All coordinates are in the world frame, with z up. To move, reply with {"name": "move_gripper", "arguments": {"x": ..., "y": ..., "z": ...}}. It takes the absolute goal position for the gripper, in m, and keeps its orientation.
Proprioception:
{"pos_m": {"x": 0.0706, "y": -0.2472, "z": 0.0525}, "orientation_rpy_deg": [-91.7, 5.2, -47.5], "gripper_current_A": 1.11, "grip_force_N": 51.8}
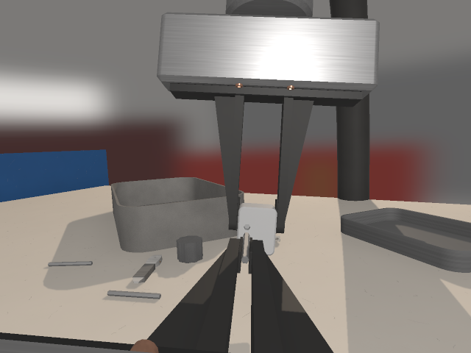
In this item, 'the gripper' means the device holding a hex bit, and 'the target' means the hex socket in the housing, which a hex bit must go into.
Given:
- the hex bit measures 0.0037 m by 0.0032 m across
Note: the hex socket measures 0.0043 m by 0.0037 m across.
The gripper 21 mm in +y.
{"name": "move_gripper", "arguments": {"x": 0.0706, "y": -0.2262, "z": 0.0525}}
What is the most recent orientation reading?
[-91.7, 5.2, -47.5]
